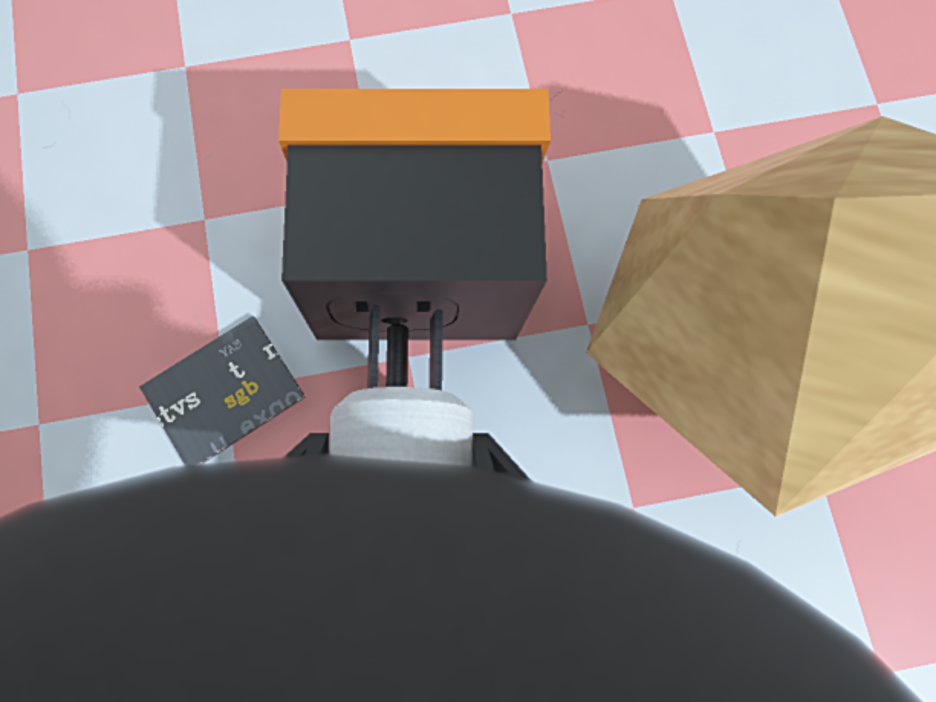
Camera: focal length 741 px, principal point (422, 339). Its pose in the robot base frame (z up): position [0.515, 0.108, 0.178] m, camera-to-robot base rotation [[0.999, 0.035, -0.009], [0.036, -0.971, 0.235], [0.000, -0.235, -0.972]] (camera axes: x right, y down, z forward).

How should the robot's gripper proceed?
Roll the gripped plug 10° counterclockwise, as seen from its rear end. Move the gripped plug 1.8 mm left. Then push it straight in.
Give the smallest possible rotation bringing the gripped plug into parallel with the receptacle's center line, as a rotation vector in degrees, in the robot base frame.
[2, 0, 1]
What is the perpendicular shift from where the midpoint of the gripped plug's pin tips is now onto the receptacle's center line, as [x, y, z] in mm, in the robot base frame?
[-1.8, -0.1, -0.4]
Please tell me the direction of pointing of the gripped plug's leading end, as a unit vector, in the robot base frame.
[-0.02, 1.00, -0.03]
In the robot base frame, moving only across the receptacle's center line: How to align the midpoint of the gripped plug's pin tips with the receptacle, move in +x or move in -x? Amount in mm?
-x, 1.8 mm
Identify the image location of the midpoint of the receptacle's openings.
(393, 313)
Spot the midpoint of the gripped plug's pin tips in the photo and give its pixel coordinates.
(401, 318)
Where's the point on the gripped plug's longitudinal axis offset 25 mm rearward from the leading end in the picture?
(399, 436)
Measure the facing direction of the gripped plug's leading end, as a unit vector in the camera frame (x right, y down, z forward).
[0.01, -0.97, 0.26]
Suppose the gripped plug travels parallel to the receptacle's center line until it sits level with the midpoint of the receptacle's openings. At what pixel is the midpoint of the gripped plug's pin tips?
(402, 313)
